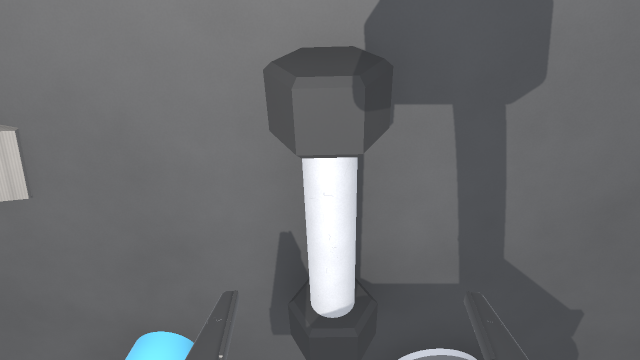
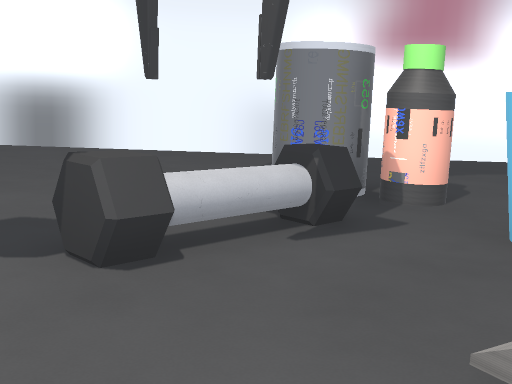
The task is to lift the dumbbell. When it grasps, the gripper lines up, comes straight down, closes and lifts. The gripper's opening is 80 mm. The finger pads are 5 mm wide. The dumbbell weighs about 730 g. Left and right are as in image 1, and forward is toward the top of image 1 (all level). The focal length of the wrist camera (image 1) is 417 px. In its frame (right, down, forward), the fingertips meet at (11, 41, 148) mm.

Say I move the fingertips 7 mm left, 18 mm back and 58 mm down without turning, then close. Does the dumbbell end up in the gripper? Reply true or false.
true
